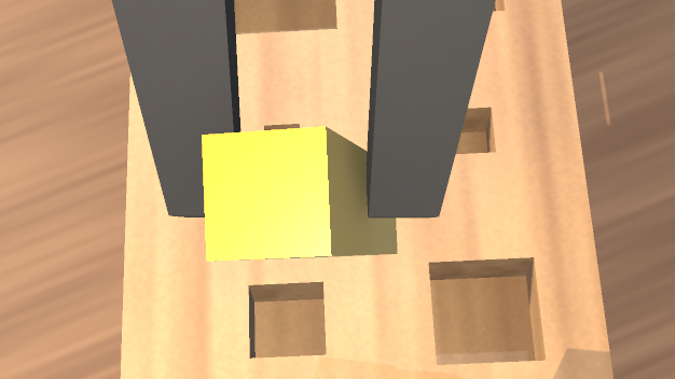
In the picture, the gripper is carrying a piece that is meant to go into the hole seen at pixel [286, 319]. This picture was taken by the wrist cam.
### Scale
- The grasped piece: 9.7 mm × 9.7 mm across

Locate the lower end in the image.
(352, 212)

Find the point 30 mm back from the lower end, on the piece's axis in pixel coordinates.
(293, 200)

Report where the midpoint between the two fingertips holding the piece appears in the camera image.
(304, 197)

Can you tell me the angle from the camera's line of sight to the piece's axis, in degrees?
10°

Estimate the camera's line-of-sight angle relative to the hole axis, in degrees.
16°

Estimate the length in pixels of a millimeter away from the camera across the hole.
7.4

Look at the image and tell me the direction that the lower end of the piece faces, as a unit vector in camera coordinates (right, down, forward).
[0.20, 0.03, 0.98]

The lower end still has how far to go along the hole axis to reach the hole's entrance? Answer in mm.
23.4 mm

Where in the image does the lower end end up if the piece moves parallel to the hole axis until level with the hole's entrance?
(355, 277)

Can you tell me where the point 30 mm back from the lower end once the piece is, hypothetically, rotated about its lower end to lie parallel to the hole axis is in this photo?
(347, 83)

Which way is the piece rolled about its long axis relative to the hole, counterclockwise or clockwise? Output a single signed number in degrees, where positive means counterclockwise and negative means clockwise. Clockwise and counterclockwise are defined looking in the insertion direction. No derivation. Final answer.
-2

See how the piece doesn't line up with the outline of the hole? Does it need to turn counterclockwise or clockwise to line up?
counterclockwise

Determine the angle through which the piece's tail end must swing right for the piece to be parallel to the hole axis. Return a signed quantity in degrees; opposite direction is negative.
11

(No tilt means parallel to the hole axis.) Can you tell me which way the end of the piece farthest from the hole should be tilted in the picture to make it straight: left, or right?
Right

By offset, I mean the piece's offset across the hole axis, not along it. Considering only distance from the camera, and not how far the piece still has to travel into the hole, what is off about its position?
It is too far from the camera

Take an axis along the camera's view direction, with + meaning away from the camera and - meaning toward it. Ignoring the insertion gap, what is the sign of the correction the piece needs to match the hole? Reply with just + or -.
-

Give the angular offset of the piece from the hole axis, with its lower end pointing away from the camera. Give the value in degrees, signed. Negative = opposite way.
18

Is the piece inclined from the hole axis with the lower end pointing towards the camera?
No
